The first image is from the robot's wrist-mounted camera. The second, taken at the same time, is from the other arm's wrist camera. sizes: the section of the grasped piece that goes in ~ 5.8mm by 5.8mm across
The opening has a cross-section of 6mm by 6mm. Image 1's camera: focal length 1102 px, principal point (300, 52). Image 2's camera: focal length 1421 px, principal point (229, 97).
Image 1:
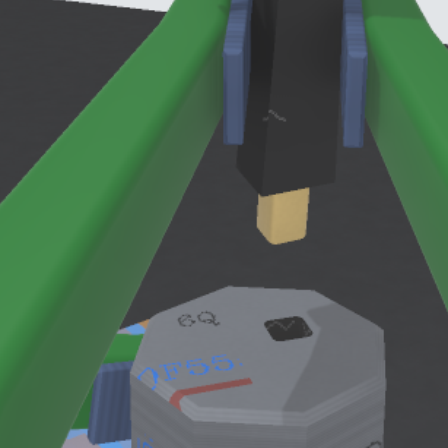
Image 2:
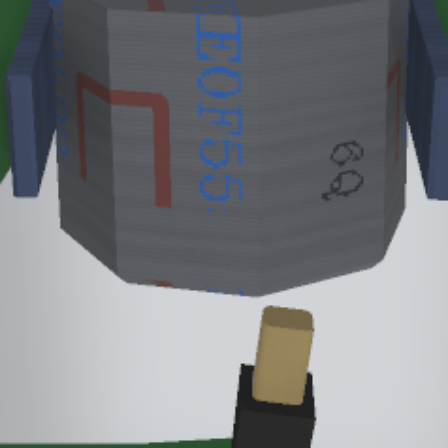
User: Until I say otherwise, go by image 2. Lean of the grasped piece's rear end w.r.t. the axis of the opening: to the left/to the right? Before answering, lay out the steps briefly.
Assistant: Tip at (288, 318)
10 mm back along its center line: (276, 396)
If it were straight, that would be at (288, 396)
The difference has a component of 12.2 px to the left
At about 8.65 px/mm, that's 12.2 / 8.65 = 1.4 mm
Its rear end leans asin(1.4 / 10) = 8° that way, so its tip points to the right
=> Left
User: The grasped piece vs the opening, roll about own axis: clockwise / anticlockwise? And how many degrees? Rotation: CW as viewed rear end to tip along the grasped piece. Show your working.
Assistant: Across its tip, its midline runs from (263, 314) to (313, 321)
Matched to the opening, that would run from (263, 316) to (313, 319)
So it's rolled about 8° anticlockwise
=> Anticlockwise, 8°
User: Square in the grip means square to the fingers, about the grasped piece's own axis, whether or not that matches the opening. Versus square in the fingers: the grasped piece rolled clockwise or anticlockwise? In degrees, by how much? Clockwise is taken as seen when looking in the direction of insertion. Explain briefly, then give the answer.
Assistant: Across its tip, its midline runs from (263, 314) to (313, 321)
Square in the fingers, that would run from (266, 320) to (310, 315)
So it's rolled about 27° anticlockwise
=> Anticlockwise, 27°
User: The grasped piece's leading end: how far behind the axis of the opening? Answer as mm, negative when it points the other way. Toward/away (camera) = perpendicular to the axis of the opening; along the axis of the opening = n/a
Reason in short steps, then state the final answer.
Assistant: Image 2: tip at (288, 318), opening at (253, 211)
Image 1: tip at (280, 231), opening at (288, 328)
Let g be the gap along the axis, d the offset away from image 2's camera, and s the offset to the right in image 2
s ≈ 3.9 mm
In image 2 it looks 12.2 mm out along the axis: 0.93 g - 0.37 d + 0.01 s = 12.2
In image 1 it looks -1.4 mm across the axis (right is positive): 0.88 d - 0.47 s = -1.4
Solving: g = 13.3 mm, d = 0.5 mm
=> 0.5
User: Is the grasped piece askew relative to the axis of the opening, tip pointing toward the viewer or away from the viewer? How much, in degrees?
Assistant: Away, 1°
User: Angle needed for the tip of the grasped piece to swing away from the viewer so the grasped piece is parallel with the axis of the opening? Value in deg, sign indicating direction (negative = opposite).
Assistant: -1
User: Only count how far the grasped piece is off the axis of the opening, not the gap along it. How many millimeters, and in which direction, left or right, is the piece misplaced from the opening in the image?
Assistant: 3.9 mm, right
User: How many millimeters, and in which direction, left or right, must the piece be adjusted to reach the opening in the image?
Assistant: 3.9 mm, left
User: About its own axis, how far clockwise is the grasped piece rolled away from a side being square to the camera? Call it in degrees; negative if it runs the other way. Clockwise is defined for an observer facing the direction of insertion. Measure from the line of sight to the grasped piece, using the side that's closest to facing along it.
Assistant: 5
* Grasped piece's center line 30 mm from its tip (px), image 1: (295, 37)
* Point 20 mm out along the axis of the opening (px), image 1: (291, 198)
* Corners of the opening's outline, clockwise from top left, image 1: (261, 321), (300, 315), (315, 335), (274, 342)
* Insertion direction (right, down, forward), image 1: [-0.02, 0.96, 0.27]
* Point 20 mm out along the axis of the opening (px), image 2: (254, 372)
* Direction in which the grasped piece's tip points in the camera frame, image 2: [0.13, -0.95, -0.28]
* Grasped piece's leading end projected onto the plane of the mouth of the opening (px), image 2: (288, 209)
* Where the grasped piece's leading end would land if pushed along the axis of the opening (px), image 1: (279, 315)
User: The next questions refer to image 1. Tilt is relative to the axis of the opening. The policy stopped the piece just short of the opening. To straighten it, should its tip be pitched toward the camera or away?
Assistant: Its tip should be pitched toward the camera.
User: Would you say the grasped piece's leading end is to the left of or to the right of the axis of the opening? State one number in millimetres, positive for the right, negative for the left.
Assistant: -1.4
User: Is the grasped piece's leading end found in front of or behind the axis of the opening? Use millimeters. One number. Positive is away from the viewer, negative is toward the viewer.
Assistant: 3.7
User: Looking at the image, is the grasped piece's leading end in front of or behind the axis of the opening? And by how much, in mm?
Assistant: Behind, 3.7 mm
